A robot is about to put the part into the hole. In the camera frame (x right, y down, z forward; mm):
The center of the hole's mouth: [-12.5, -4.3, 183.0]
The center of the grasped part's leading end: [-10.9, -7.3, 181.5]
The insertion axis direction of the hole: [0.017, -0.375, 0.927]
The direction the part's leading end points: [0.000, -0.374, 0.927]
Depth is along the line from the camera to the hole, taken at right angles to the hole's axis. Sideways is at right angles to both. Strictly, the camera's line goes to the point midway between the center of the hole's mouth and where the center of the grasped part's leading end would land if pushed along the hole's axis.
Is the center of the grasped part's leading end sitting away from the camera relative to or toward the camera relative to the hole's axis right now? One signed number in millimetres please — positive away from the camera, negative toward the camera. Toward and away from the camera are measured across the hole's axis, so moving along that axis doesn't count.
-4
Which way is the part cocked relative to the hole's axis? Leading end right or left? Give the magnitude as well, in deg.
1 deg left
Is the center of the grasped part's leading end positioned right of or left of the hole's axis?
Right
